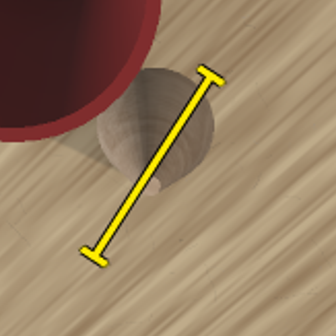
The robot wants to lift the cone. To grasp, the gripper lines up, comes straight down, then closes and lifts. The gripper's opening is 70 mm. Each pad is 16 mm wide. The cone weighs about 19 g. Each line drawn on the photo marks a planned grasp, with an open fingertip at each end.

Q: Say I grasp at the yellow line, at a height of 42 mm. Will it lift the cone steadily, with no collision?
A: Yes.
